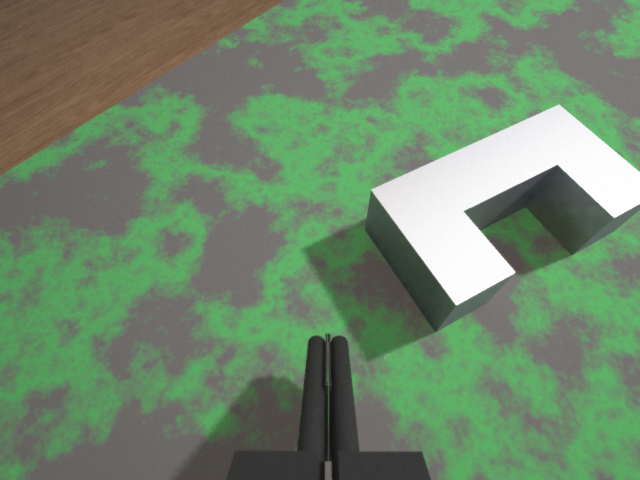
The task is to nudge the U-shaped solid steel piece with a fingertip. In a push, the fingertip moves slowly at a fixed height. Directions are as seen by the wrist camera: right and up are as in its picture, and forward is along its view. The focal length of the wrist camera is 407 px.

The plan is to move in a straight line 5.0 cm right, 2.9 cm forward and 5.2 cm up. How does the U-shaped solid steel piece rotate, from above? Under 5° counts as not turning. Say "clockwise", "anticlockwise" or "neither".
clockwise
